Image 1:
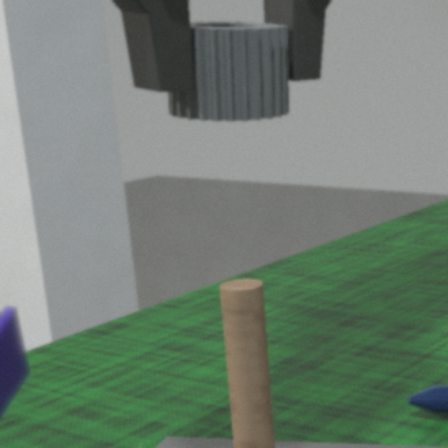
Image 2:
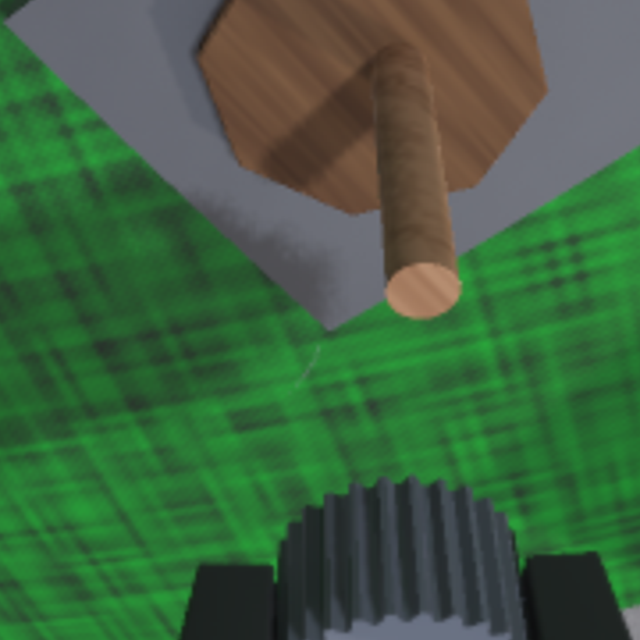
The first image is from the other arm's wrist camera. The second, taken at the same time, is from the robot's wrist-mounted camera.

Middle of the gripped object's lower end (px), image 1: x=229, y=112
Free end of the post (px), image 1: x=241, y=284
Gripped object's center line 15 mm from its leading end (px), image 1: x=227, y=49
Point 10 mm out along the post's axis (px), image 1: x=238, y=245
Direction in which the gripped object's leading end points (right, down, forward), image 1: [-0.02, 0.94, 0.35]
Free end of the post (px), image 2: x=423, y=291
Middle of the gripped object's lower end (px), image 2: x=397, y=556
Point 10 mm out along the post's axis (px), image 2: x=428, y=339
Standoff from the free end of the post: 41.3 mm
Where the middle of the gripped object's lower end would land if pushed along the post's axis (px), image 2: x=383, y=329
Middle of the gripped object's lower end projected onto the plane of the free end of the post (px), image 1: x=242, y=275

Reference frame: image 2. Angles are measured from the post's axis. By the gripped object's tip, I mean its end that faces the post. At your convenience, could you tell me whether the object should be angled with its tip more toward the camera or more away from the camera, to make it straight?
Toward

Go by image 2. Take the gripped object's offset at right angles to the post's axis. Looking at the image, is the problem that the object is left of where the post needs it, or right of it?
It's left of it.

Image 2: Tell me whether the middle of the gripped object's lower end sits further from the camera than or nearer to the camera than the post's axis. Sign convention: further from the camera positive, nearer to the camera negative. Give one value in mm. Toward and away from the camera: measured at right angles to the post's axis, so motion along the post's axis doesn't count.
6.8

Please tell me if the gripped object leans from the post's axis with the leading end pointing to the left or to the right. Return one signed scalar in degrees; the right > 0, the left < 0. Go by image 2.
-0.4

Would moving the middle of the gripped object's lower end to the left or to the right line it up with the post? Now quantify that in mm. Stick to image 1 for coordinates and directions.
0.5 mm left

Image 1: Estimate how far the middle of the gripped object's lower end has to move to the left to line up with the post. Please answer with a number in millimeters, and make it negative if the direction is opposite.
0.5
